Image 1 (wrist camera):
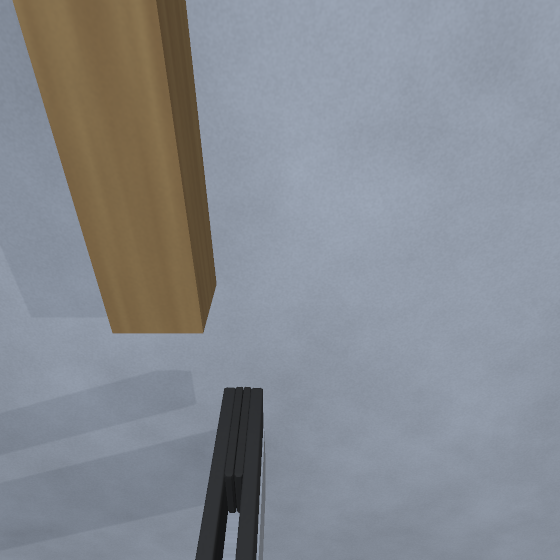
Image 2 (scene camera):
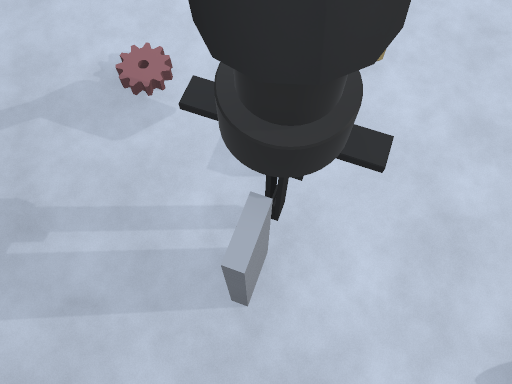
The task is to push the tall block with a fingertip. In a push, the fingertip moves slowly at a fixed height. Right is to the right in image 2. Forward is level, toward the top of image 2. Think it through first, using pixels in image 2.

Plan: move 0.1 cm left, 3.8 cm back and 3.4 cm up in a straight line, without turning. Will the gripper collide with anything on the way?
Path of the gripper's tip: (274, 209) to (276, 245)
Height above the table: 1.5 cm to 4.9 cm
After 3.0 cm, a finger hits the tall block at (271, 198).
Answer: Yes.
